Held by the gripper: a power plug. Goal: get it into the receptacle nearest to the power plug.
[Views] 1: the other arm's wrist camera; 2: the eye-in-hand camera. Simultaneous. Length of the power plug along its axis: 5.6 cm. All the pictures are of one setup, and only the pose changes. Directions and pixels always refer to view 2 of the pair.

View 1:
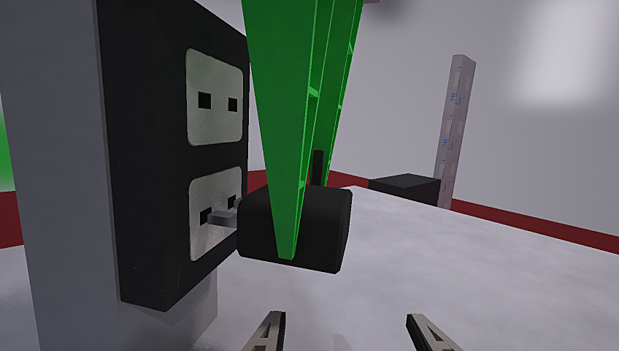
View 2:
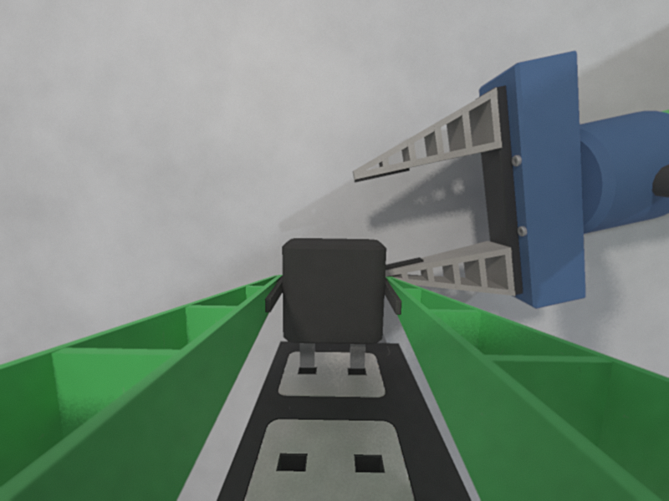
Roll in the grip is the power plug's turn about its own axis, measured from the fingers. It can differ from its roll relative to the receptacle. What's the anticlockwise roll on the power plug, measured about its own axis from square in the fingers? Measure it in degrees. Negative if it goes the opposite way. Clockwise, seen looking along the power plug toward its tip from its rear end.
0

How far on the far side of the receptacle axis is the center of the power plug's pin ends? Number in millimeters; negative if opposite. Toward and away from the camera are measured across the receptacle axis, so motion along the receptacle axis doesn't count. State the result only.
0

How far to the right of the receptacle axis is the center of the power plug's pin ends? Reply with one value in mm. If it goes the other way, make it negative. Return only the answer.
0

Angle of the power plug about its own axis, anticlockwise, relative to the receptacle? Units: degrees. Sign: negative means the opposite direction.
0

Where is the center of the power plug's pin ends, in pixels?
[332, 366]

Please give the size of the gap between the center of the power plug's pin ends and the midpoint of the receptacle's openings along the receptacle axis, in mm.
2 mm

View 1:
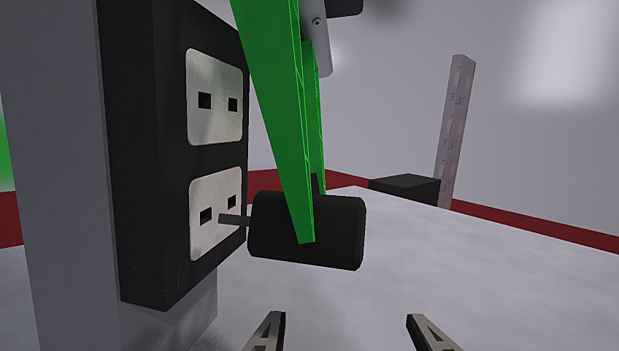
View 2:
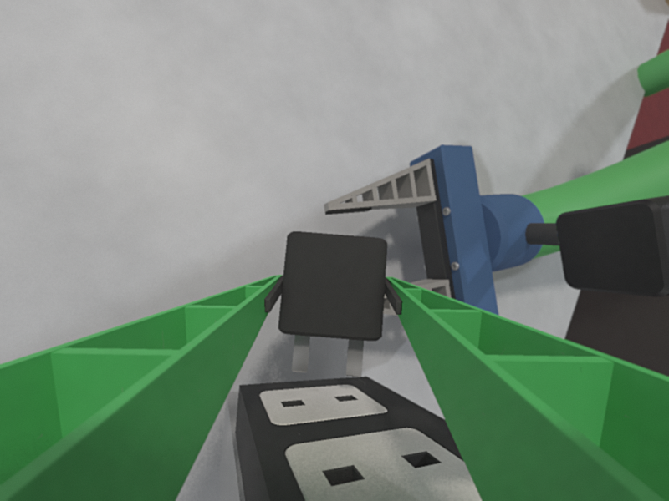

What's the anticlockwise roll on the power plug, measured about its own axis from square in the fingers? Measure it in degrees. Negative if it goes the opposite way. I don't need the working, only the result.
0

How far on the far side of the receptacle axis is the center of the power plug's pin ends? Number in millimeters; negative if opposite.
4

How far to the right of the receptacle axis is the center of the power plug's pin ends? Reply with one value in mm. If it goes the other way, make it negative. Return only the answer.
2

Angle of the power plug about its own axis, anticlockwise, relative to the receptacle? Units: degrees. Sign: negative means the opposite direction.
-22

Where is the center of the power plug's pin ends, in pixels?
[326, 373]

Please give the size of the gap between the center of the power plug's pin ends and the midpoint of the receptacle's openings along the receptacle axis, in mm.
9 mm

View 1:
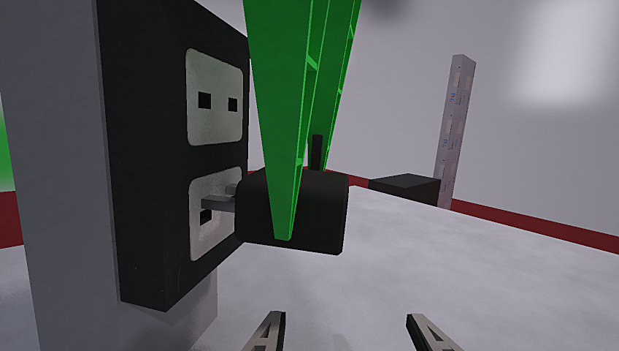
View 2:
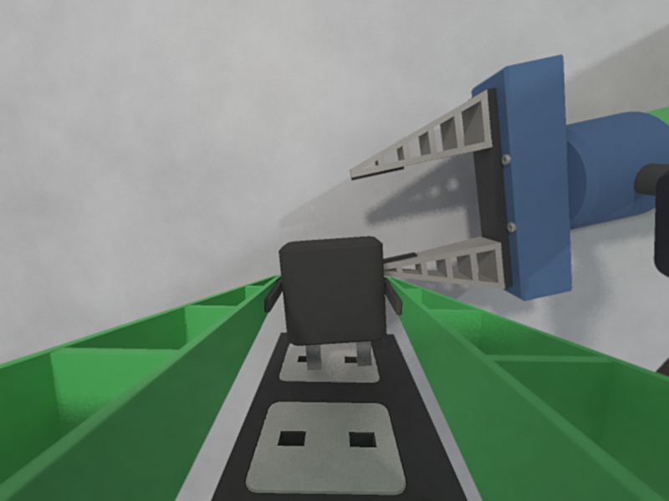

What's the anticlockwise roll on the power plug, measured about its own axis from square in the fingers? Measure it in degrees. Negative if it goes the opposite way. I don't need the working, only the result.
0

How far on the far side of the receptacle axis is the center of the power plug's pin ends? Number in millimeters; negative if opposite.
-8

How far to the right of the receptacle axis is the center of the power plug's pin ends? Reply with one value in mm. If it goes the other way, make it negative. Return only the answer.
5

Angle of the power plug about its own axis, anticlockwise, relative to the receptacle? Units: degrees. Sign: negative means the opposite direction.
0

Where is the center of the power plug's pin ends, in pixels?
[339, 366]

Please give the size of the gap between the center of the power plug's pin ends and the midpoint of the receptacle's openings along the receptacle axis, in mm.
1 mm

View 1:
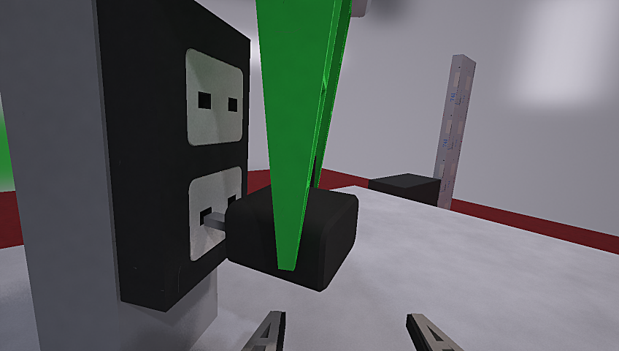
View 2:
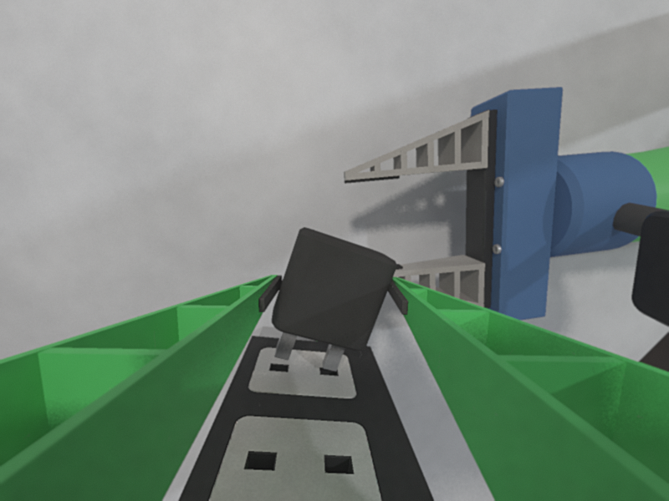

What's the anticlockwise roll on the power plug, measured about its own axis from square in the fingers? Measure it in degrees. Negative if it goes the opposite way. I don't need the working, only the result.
9

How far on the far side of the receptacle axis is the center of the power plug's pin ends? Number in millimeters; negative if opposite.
0

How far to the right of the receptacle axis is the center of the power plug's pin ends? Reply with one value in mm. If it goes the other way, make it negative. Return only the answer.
0

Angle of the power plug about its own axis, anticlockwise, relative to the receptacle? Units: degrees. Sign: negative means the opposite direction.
4

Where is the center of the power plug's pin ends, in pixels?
[305, 362]

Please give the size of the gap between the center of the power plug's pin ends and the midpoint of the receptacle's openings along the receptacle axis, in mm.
3 mm

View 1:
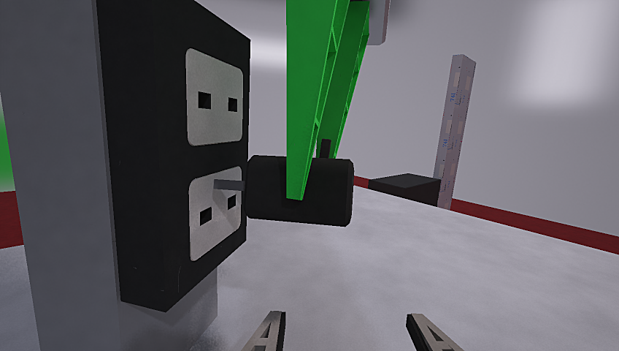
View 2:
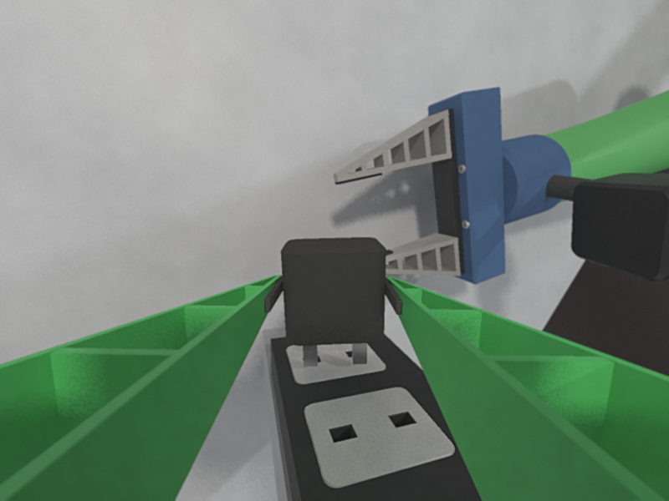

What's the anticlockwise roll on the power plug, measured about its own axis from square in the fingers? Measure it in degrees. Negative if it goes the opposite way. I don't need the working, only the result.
3

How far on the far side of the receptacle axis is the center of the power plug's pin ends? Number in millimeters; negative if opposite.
-11

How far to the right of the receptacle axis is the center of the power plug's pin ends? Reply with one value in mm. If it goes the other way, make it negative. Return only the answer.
1

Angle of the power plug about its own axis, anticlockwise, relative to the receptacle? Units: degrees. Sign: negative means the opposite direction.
-14

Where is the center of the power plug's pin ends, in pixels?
[335, 363]

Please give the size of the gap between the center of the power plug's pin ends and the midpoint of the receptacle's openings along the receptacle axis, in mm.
3 mm
